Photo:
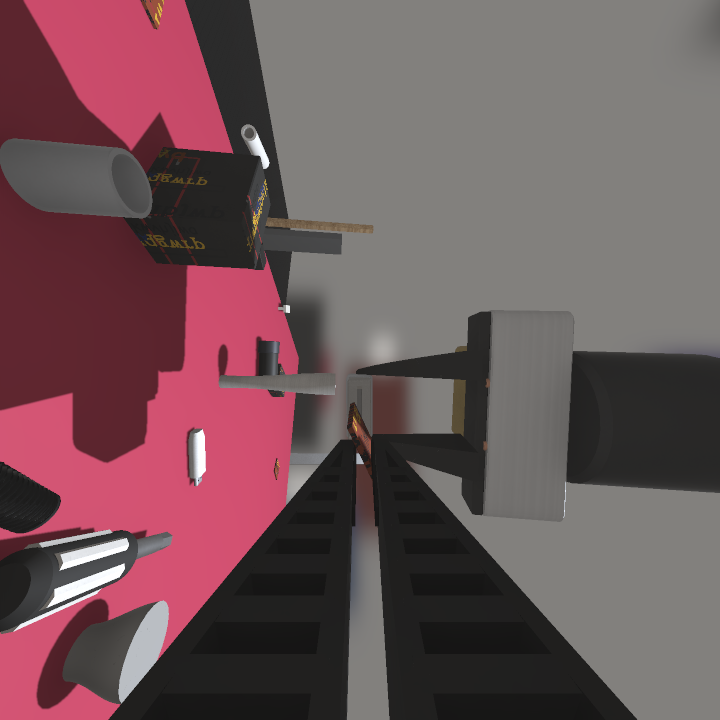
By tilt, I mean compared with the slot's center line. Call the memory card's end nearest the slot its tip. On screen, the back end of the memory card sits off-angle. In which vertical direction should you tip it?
Up
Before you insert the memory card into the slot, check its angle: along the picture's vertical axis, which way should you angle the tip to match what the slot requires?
Down
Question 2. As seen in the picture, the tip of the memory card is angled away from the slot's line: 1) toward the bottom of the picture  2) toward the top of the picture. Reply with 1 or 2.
2
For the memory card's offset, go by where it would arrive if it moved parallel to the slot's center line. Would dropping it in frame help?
No
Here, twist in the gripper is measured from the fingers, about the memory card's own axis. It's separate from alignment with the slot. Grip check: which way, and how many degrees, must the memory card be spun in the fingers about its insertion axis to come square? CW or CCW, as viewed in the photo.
CW 25°
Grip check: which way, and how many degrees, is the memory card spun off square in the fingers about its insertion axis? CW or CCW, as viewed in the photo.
CCW 25°
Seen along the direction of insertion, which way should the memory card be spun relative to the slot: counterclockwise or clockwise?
It should be spun clockwise.
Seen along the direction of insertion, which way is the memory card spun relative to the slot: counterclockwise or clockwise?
It's spun counterclockwise.
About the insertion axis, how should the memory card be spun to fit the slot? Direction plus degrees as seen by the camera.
CW 25°
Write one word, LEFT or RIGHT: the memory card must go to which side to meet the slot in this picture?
LEFT
